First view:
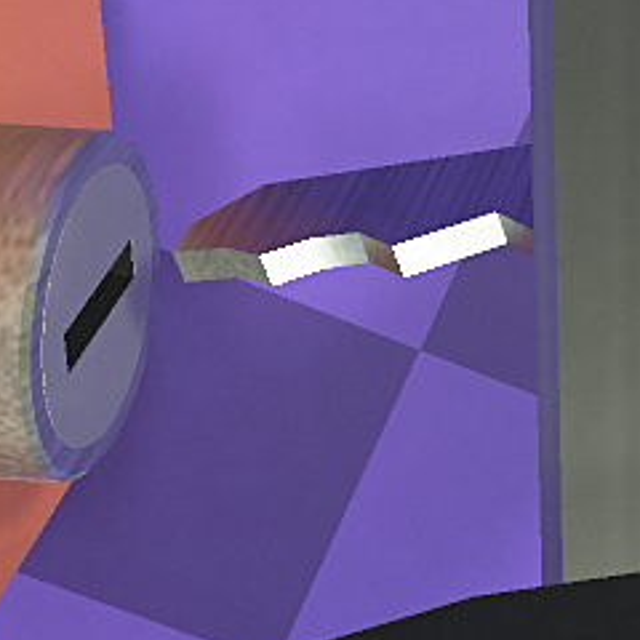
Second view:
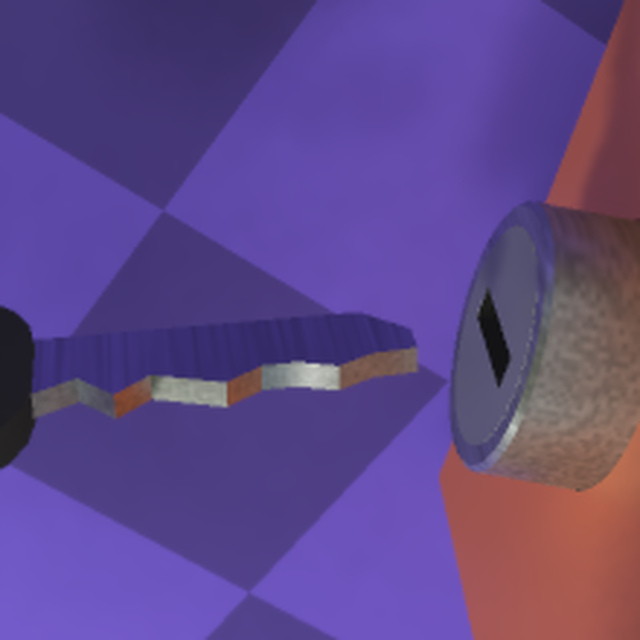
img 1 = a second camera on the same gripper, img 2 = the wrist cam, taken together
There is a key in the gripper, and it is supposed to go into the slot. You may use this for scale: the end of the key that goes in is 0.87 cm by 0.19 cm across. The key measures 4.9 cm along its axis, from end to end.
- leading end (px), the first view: (188,252)
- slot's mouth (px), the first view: (100,304)
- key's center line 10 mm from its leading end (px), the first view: (368,226)
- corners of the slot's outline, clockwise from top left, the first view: (130,237), (134,276), (67,375), (62,334)
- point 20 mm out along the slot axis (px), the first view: (484,326)
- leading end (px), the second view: (414,350)
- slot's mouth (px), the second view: (493,336)
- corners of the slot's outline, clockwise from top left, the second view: (488,285), (512,358), (499,389), (477,316)
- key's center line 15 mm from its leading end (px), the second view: (191,368)
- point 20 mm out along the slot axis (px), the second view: (195,281)
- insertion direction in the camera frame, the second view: [0.98, 0.18, 0.03]
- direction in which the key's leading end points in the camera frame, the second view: [0.99, -0.08, -0.07]
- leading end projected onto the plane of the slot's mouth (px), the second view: (477,361)
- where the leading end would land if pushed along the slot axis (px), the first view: (103,247)

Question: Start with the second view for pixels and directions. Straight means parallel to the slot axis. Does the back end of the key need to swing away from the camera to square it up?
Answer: No

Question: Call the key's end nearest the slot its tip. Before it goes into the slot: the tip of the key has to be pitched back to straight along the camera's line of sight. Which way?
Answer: Away from the lens

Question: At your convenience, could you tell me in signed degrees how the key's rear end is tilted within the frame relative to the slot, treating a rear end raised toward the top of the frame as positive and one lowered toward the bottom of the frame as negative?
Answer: -15.3°

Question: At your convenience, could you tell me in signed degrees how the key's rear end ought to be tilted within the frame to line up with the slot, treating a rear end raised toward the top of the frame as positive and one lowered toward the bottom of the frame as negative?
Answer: +15.3°

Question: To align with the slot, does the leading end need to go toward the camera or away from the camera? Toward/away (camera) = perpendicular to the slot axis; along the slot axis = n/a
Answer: toward

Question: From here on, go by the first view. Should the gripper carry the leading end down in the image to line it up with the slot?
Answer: yes

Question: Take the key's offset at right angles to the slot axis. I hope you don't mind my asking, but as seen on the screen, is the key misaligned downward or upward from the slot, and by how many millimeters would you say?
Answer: Upward, 3 mm

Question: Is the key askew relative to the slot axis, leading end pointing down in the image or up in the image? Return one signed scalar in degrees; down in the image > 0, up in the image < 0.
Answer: 10.8
